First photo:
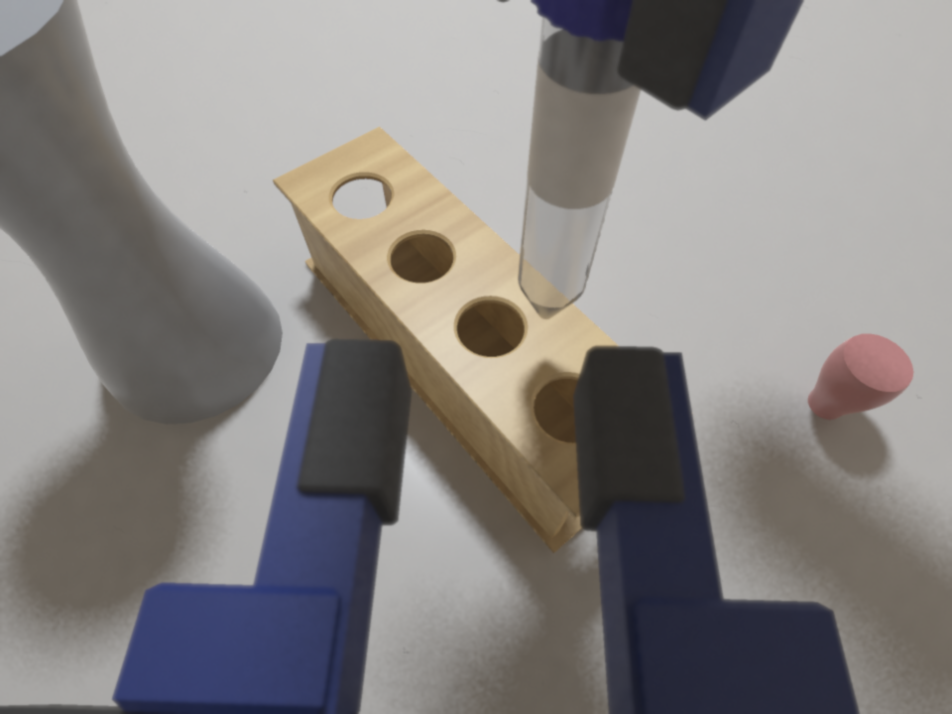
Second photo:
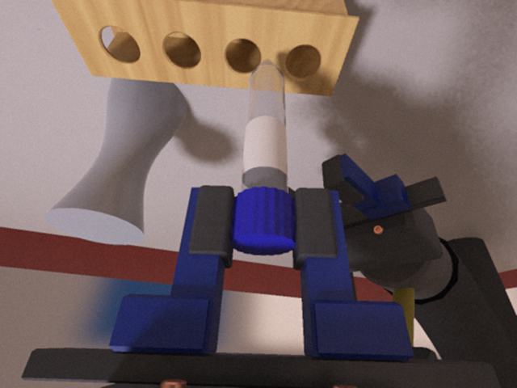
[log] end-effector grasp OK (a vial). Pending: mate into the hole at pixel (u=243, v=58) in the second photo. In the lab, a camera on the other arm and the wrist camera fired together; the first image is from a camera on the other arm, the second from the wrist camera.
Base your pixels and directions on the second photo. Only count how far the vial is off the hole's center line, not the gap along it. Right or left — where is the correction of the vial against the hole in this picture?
Left
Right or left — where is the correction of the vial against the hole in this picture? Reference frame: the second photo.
Left
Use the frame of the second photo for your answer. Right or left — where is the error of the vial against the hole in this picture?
Right
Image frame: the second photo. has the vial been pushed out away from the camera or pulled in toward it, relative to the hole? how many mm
pulled in toward the camera, 7.7 mm
